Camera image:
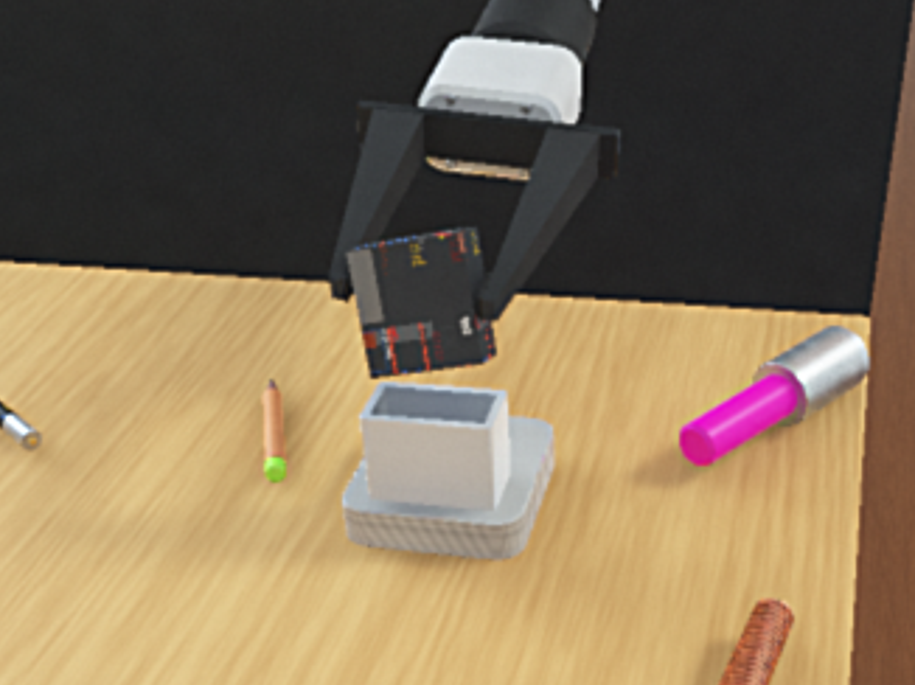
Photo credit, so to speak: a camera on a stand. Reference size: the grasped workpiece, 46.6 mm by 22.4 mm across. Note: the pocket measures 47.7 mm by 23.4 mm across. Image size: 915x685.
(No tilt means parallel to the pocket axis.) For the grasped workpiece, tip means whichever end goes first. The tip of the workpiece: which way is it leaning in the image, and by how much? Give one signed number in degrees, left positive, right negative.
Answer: -5.6°
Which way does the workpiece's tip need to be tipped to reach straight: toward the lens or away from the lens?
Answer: Away from the lens, by 21.2°.
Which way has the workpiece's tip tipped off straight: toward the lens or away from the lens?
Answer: Toward the lens, by 21.2°.
